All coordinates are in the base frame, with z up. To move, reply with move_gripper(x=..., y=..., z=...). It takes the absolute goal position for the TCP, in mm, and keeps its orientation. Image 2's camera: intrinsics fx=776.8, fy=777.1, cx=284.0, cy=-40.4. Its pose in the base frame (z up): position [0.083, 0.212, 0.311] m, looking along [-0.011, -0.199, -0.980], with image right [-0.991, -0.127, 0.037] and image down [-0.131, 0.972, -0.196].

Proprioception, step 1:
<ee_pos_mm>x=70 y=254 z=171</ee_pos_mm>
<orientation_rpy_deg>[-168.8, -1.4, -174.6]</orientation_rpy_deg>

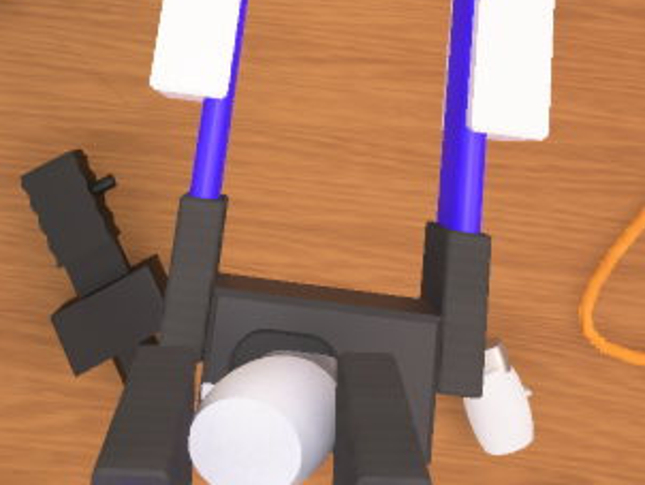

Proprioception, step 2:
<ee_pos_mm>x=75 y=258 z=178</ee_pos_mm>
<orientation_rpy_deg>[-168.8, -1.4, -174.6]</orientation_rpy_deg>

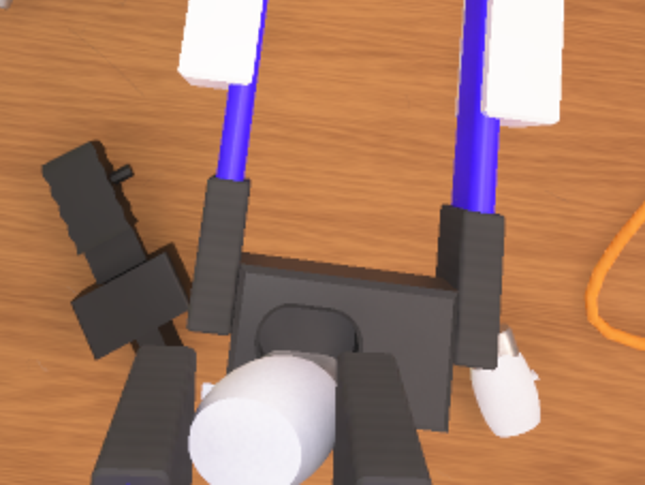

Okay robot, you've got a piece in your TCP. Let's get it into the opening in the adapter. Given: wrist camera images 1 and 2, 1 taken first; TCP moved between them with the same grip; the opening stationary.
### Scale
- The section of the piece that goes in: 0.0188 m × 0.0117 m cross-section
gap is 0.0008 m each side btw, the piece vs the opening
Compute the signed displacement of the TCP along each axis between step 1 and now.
x=5 y=4 z=7

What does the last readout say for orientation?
[-168.8, -1.4, -174.6]

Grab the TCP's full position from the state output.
x=75 y=258 z=178
